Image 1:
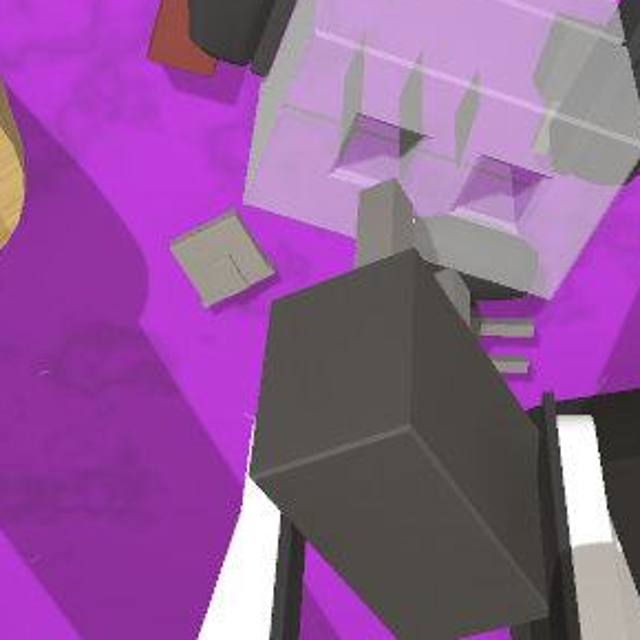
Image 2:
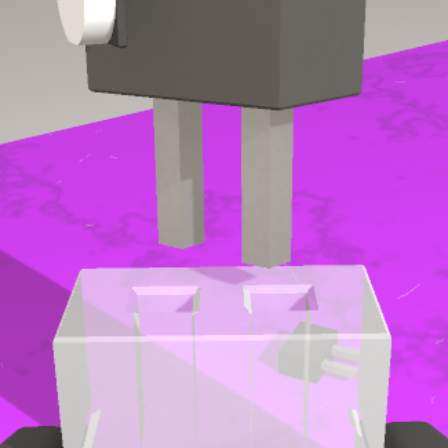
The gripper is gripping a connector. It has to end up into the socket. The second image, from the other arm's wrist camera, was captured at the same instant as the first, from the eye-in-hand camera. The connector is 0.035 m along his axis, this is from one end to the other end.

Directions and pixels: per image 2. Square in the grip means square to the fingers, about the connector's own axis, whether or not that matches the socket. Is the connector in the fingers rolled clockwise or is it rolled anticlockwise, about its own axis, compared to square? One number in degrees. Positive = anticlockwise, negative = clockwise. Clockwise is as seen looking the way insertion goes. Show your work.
Across its tip, its midline runs from [169, 240] to [280, 264]
Square in the fingers, that would run from [196, 235] to [252, 271]
So it's rolled about 26° anticlockwise
Final answer: +26
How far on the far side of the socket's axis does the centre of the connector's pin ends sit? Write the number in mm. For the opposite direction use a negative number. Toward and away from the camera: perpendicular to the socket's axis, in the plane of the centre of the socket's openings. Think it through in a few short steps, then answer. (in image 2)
Image 2: tip at [222, 251], socket at [221, 298]
Image 1: tip at [416, 242], socket at [441, 176]
Let g be the gap along the axis, d the offset away from image 2's camera, and s the offset to the right in image 2
s ≈ 0.1 mm
In image 2 it looks 4.9 mm out along the axis: 0.93 g + 0.36 d = 4.9
In image 1 it looks 6.0 mm out along the axis: 0.58 g + 0.74 d - 0.33 s = 6.0
Solving: g = 3.0 mm, d = 5.8 mm
Final answer: +5.8
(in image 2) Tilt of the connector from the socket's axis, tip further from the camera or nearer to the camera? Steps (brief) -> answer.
If it were straight, the connector would be seen about 71° from end-on
It's seen about 74° from end-on
Its tail end leans 74 - 71 = 3° further from the camera, so its tip points nearer to the camera
Final answer: nearer
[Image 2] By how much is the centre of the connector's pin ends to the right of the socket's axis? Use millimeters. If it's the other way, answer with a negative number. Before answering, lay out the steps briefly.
Tip at [222, 251], socket at [221, 298]
Gap along the axis ≈ 3.0 mm
Pushed straight in, it lands at [222, 278]
Its miss has a component of 1.4 px to the right
Scale that way ≈ 9.43 px/mm
Offset = 1.4 / 9.43 = 0.1 mm
Final answer: +0.1
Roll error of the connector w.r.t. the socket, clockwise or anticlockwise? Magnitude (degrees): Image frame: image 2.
clockwise, 41°
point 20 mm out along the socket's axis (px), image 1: [445, 321]
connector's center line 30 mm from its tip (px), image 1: [410, 497]
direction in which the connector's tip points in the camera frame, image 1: [0.05, -0.69, 0.72]
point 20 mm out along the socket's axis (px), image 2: [219, 98]
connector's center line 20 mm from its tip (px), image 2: [220, 54]
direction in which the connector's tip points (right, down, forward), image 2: [0.02, 0.91, 0.42]
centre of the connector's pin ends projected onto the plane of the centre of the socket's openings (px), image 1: [416, 223]
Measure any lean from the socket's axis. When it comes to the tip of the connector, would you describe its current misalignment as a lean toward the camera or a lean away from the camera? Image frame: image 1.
Toward
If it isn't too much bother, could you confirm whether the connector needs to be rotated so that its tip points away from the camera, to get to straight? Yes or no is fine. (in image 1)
Yes
